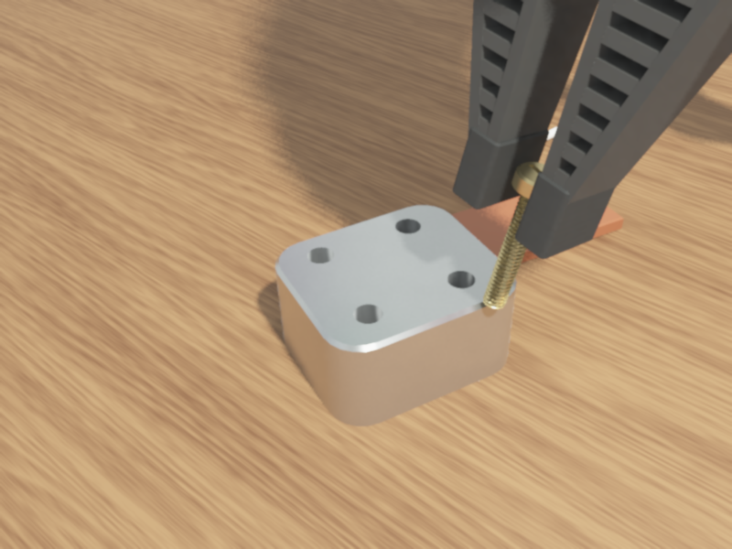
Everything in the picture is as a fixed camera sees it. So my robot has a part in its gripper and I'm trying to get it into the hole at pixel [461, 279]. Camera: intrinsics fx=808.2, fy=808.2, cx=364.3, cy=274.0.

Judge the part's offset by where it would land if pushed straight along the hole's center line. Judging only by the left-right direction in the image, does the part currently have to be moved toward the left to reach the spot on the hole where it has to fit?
Yes
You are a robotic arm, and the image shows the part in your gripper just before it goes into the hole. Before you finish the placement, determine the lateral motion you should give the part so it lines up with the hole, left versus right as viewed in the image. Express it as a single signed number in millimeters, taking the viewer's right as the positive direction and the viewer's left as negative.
-8.8 mm
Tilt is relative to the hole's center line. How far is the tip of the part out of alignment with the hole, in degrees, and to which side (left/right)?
12 degrees, left
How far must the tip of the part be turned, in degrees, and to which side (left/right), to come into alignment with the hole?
12 degrees, right
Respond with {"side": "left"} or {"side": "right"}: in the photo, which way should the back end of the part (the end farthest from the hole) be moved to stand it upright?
{"side": "left"}
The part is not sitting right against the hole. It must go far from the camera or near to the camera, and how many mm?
Far from the camera, by 9.0 mm.
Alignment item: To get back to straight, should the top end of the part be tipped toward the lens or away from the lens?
The top end should be tipped 3° toward the lens.
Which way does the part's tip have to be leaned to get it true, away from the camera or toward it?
Away
